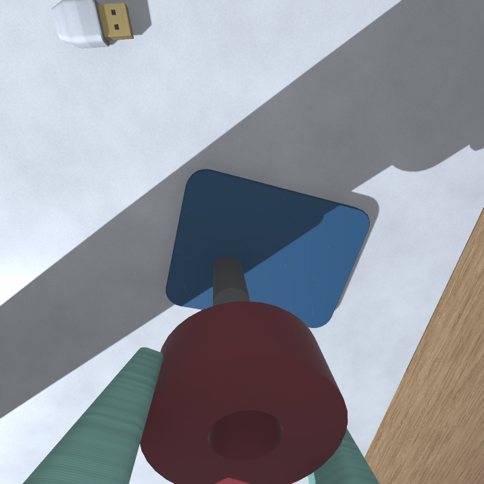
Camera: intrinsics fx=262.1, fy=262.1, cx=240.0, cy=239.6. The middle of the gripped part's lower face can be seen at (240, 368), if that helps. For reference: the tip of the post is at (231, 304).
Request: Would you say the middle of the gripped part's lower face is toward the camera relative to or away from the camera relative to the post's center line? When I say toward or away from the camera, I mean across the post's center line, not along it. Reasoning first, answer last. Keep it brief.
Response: Leading end at (240, 368), post at (231, 304)
Gap along the axis ≈ 42.4 mm
Pushed straight on, it lands at (231, 297)
Its miss has a component of 7.1 px toward the camera
Scale that way ≈ 1.85 px/mm
Offset = 7.1 / 1.85 = 3.8 mm
So: toward

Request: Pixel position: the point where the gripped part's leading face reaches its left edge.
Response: (159, 378)

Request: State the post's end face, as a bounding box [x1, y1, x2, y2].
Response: [213, 287, 250, 320]

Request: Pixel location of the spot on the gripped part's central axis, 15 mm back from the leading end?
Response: (244, 415)

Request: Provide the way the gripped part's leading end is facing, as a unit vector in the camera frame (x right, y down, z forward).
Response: [-0.07, -0.37, 0.93]

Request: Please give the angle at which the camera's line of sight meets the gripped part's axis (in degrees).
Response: 48

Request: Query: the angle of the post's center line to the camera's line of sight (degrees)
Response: 33

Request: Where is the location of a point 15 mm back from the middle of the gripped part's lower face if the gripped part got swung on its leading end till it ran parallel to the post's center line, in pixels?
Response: (245, 413)
